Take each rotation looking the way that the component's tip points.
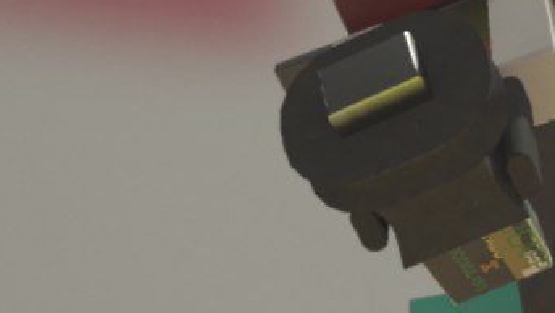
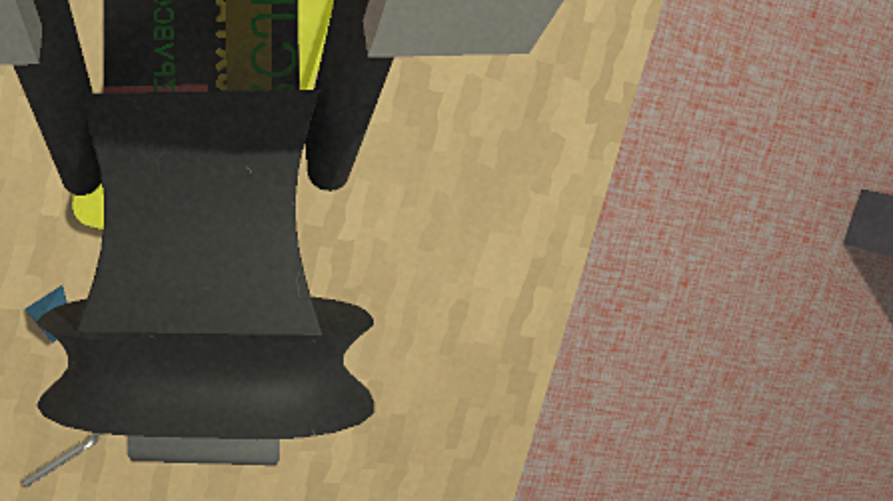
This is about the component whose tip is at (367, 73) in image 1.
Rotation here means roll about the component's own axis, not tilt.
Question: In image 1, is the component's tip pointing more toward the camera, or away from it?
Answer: Toward

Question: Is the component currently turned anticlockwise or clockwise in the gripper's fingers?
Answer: Clockwise
